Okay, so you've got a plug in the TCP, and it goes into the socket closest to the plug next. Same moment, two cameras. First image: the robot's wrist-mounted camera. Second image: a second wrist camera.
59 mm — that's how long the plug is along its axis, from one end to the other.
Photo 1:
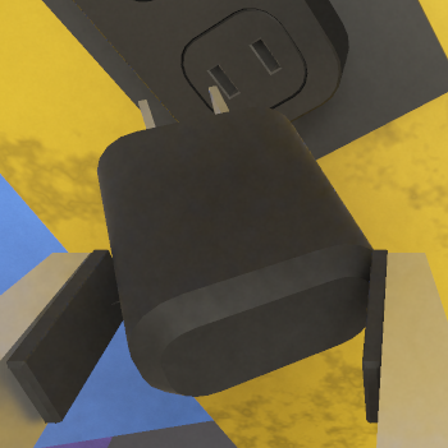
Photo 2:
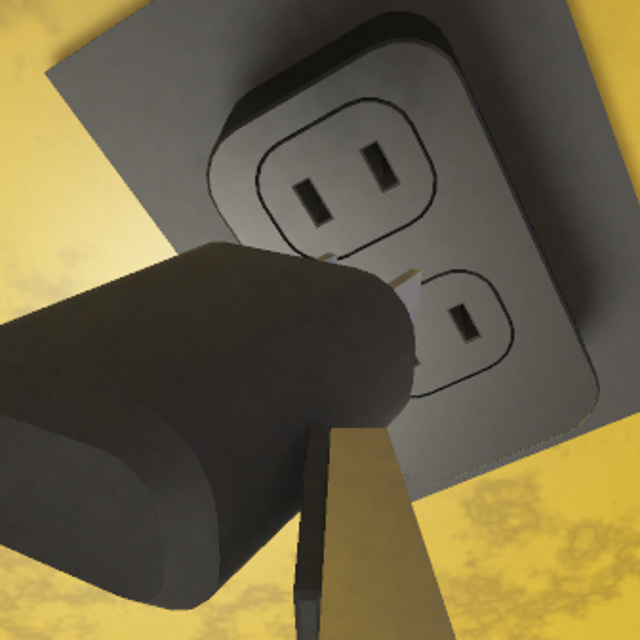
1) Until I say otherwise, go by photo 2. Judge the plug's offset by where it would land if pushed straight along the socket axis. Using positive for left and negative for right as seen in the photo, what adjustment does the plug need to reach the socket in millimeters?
+4.4 mm
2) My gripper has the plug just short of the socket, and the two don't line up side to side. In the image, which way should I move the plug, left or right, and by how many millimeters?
Left, 4.4 mm
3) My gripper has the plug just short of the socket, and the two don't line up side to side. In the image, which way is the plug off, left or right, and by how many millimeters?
Right, 4.4 mm
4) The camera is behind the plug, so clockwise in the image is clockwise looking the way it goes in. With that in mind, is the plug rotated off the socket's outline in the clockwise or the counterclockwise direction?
It's rotated off in the clockwise direction.
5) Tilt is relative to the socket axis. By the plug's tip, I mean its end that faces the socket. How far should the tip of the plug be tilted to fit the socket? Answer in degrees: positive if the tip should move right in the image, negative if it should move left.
-27°
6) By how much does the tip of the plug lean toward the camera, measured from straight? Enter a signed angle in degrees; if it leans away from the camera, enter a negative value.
-8°
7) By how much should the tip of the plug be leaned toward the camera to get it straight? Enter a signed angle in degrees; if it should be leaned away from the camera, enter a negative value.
8°
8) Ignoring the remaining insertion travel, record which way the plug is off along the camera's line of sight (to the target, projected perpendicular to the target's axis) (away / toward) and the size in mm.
Away, 2.7 mm
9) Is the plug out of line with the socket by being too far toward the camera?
No
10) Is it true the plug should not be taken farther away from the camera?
Yes
